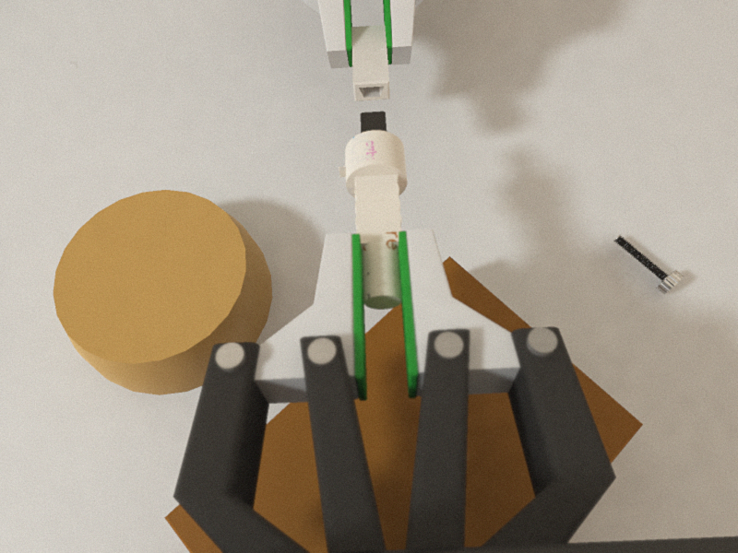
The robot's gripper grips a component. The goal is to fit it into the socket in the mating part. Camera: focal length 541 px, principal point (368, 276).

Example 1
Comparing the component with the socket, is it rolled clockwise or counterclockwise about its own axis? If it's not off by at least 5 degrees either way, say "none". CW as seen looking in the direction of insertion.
none
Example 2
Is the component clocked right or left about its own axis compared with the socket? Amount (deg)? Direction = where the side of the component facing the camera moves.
0 degrees
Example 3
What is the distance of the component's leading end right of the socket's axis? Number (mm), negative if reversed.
0.0
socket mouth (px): (371, 92)
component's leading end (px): (372, 115)
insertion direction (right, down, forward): [-0.03, -0.84, 0.54]
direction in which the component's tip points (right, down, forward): [-0.03, -0.84, 0.54]
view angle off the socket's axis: 38 degrees
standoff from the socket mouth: 8.8 mm
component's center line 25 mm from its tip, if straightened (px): (377, 193)
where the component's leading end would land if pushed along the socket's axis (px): (371, 92)
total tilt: 0 degrees
